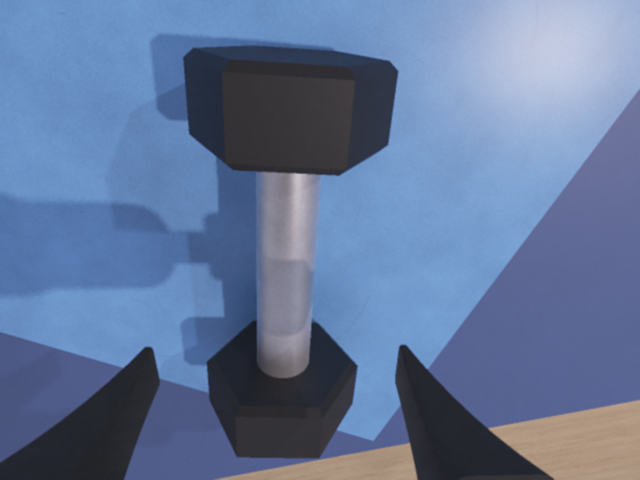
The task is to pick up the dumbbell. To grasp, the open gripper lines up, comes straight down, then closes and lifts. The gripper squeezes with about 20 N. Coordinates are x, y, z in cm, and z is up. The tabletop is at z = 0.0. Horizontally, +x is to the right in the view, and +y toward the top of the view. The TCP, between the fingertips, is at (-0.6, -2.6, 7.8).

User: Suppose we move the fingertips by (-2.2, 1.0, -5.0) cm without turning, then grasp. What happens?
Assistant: It's held firmly, and lifts cleanly.

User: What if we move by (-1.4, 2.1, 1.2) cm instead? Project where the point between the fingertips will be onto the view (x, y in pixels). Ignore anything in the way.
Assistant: (221, 337)

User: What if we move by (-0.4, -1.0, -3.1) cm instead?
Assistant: (272, 327)
